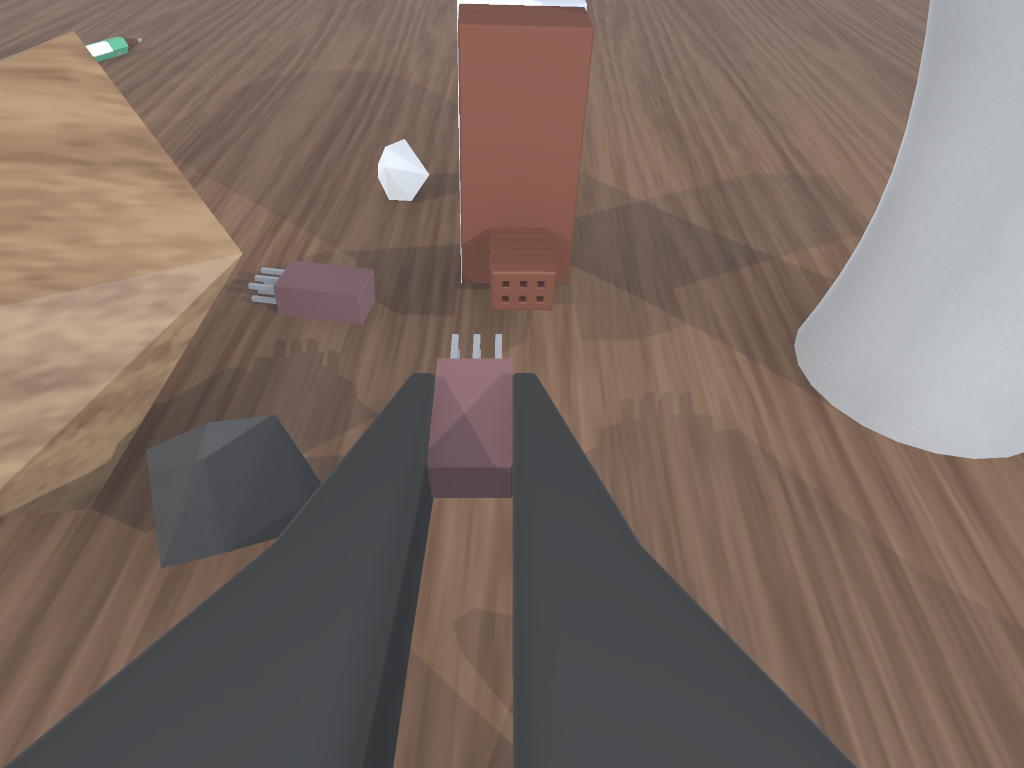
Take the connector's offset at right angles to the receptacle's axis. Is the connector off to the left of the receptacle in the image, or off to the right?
It's off to the left.
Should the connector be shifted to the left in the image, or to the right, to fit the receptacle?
It should be shifted to the right.
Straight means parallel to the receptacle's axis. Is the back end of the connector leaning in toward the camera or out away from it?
away
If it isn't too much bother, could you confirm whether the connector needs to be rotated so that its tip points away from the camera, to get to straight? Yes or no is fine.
Yes
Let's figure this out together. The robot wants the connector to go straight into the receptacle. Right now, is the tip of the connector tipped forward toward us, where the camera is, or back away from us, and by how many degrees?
Forward toward us, 7 degrees.
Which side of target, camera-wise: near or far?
Near.
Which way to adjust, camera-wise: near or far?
Far.
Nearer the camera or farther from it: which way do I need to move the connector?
Farther from it.
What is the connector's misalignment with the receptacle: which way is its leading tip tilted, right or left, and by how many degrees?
Right, 3 degrees
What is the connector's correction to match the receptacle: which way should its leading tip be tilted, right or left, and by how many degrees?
Left, 3 degrees
